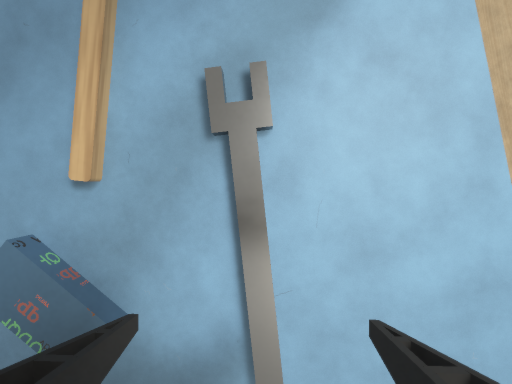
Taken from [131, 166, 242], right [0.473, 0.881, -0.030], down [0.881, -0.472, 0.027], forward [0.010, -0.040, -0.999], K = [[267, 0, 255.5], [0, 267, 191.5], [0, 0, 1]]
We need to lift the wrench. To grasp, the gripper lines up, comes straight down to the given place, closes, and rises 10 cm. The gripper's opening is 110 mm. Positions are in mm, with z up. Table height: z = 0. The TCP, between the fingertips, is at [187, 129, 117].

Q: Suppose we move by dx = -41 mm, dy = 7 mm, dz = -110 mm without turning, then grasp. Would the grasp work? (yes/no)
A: yes

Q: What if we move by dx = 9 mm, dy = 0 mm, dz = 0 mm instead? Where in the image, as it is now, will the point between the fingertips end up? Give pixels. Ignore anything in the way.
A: [261, 342]

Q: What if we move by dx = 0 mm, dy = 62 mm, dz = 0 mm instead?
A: [369, 264]
